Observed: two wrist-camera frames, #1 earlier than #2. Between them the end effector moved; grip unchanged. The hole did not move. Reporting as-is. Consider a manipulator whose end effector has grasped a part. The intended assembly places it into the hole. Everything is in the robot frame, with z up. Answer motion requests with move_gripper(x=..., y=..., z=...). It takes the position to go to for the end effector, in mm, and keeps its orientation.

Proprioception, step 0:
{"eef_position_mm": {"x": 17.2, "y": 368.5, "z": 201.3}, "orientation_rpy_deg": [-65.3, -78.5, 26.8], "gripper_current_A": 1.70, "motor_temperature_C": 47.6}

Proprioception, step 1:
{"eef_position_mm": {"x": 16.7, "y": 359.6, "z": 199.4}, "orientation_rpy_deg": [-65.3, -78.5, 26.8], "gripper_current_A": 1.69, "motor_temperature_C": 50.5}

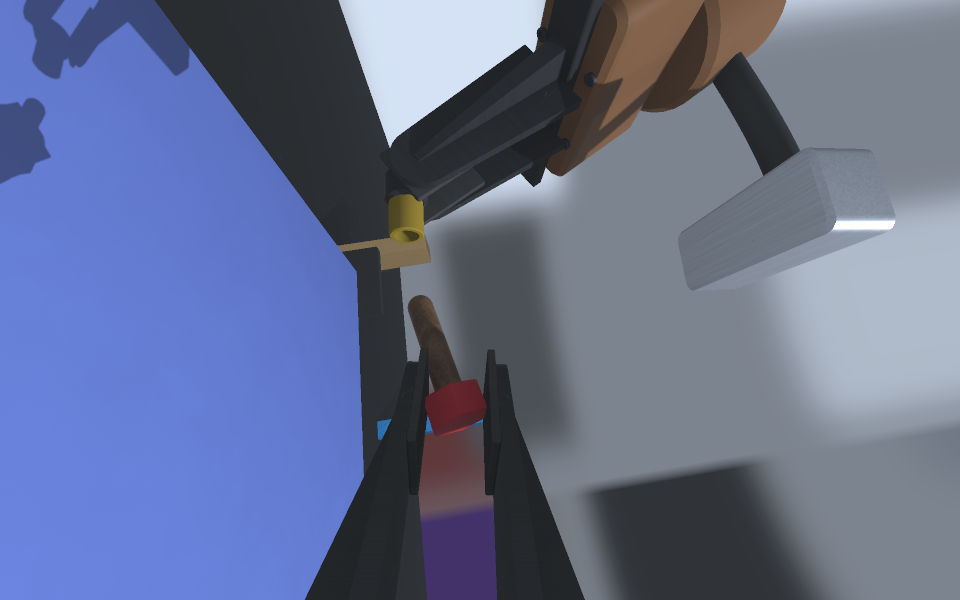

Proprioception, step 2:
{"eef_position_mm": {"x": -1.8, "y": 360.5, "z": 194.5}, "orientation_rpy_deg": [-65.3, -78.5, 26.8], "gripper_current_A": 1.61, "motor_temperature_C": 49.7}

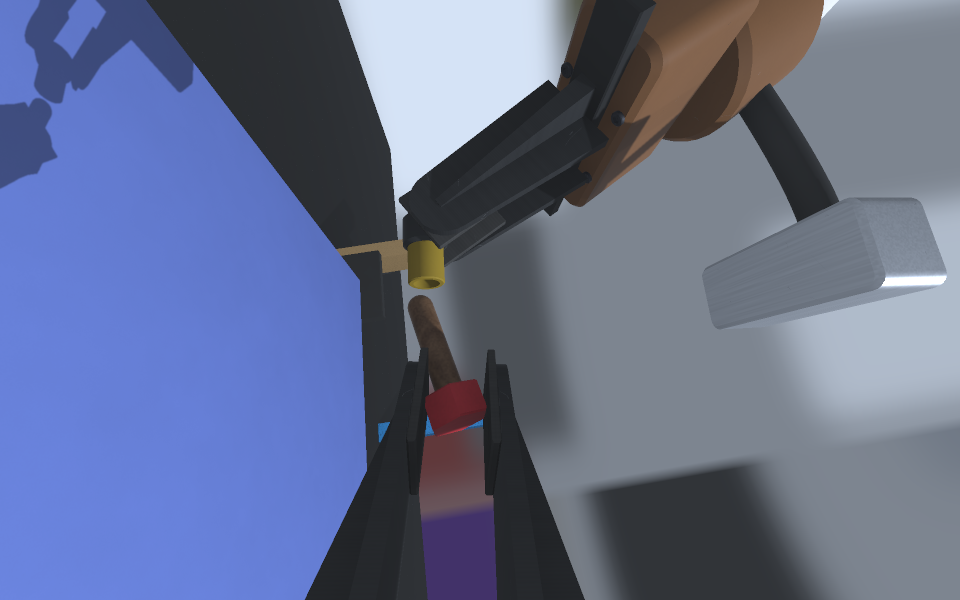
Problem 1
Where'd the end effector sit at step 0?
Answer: {"x": 17.2, "y": 368.5, "z": 201.3}
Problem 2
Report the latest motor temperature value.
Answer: 49.7 C
